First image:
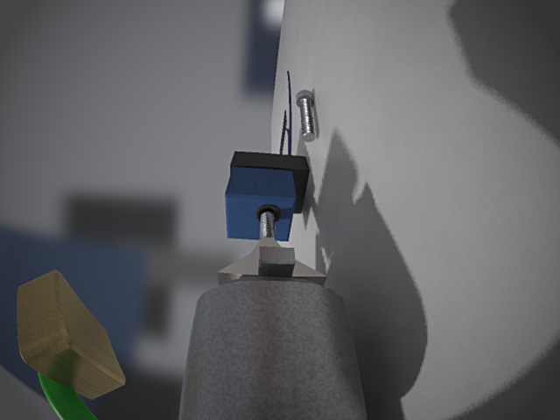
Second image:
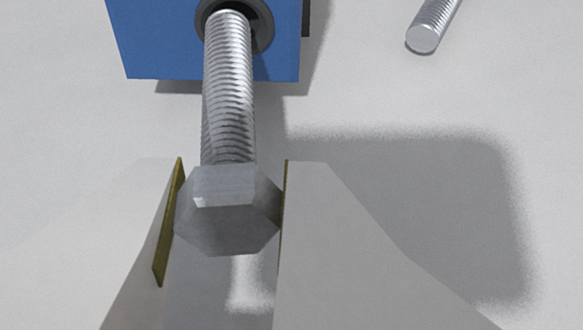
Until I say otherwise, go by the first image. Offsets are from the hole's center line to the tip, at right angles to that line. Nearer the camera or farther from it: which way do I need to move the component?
Nearer the camera.

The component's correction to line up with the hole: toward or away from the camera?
Toward

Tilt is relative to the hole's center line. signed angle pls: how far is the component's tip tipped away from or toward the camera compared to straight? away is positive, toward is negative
+7°

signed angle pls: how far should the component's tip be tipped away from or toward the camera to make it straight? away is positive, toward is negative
-7°
